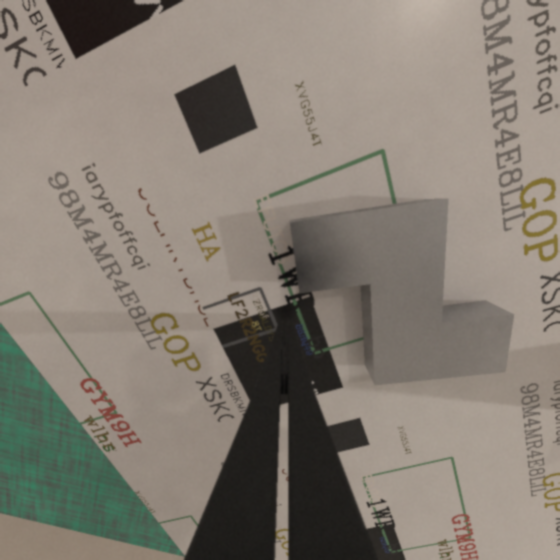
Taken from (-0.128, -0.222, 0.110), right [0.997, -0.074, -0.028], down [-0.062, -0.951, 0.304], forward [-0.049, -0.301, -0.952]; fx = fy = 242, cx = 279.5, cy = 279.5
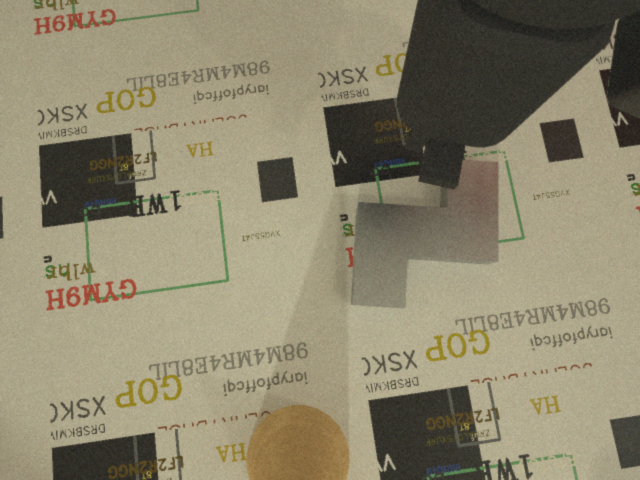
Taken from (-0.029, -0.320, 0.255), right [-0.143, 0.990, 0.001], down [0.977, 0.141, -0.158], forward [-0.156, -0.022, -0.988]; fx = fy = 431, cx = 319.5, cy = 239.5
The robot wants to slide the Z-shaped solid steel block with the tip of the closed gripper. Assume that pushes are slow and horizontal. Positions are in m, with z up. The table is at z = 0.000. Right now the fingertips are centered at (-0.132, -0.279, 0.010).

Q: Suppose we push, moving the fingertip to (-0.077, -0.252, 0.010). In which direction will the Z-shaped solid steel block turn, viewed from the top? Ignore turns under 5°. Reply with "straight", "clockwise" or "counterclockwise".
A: clockwise
